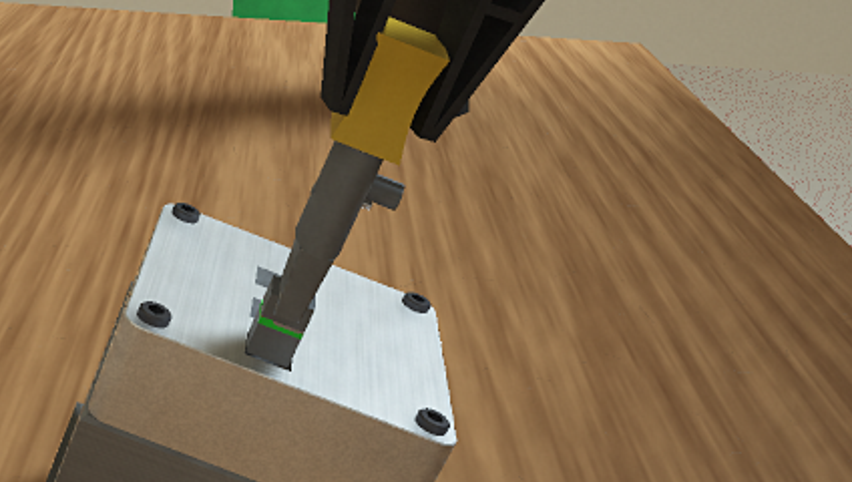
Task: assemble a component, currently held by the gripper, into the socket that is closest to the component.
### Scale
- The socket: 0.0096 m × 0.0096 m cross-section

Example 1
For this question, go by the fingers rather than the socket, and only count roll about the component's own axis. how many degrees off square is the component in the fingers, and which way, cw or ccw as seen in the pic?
10° cw

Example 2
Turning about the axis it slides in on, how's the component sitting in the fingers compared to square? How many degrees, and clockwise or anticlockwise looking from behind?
10 degrees clockwise

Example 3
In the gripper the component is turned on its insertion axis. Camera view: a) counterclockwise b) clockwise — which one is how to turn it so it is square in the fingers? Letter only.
a
